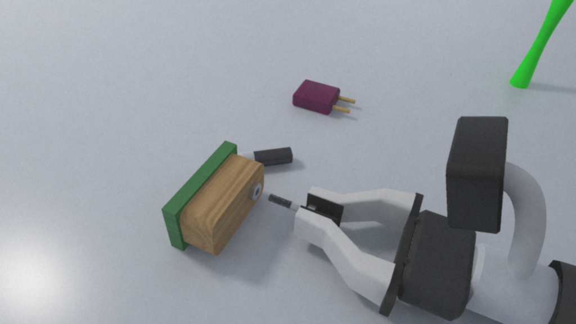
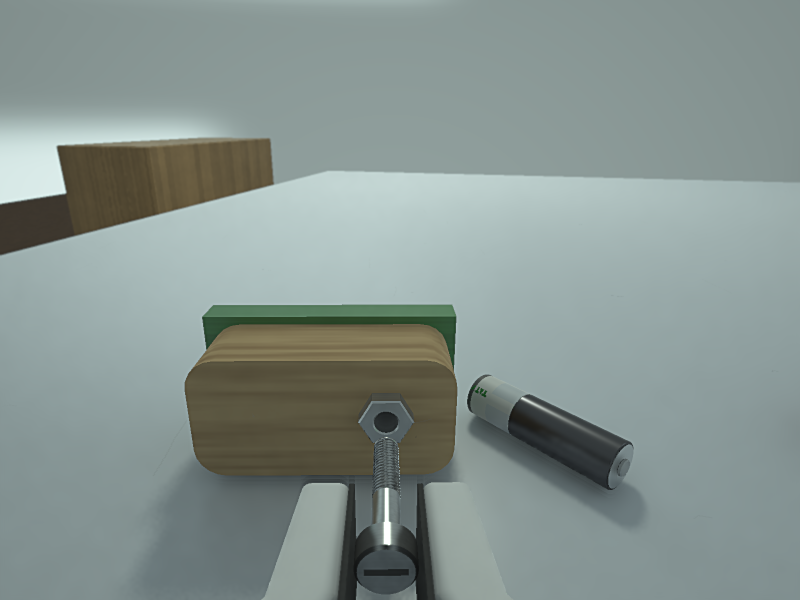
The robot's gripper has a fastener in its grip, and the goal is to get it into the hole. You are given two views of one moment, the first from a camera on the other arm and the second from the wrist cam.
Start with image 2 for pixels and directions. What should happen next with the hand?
It's lined up and straight, so push it straight in.
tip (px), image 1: [269, 196]
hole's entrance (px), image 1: [257, 192]
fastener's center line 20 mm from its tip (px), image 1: [294, 206]
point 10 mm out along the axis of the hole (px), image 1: [269, 196]
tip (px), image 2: [386, 446]
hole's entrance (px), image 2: [386, 423]
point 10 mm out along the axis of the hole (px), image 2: [386, 446]
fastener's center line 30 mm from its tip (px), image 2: [386, 547]
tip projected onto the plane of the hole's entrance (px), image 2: [386, 423]
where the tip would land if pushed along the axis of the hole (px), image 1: [257, 192]
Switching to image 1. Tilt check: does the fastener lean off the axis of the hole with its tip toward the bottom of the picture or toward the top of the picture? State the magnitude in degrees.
0°
